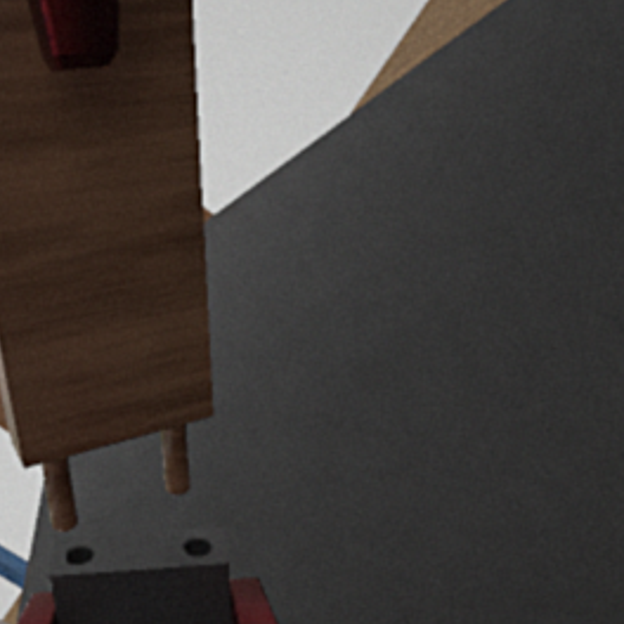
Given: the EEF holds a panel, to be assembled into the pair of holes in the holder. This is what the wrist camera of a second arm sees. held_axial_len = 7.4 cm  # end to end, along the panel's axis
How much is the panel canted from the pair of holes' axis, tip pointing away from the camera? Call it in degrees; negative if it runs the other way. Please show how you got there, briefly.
If it were straight, the panel would be seen about 55° from end-on
It's seen about 55° from end-on
Its back end leans 55 - 55 = 0°
Final answer: 0
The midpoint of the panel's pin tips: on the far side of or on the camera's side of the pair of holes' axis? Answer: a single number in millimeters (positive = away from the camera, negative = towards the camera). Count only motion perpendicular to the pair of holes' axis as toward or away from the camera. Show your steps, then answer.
Tip at (123, 507), pair of holes at (138, 550)
Gap along the axis ≈ 7.4 mm
Pushed straight in, it lands at (128, 544)
Its miss has a component of 7.3 px away from the camera
Scale that way ≈ 3.9 px/mm
Offset = 7.3 / 3.9 = 1.9 mm
Final answer: 1.9
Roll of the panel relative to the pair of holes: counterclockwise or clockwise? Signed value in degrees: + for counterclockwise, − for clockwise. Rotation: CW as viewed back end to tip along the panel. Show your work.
Across its tip, its midline runs from (53, 530) to (189, 487)
Matched to the pair of holes, that would run from (51, 512) to (196, 503)
So it's rolled about 23° counterclockwise
Final answer: 23
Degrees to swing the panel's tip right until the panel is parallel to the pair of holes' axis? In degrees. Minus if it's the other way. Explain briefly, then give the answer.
Tip at (123, 507)
50 mm back along its center line: (83, 184)
If it were straight, that would be at (80, 184)
The difference has a component of 3.3 px right
At about 7.86 px/mm, that's 3.3 / 7.86 = 0.4 mm
Its back end leans asin(0.4 / 50) = 0° that way
Final answer: 0
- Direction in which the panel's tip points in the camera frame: [0.08, 0.90, 0.42]
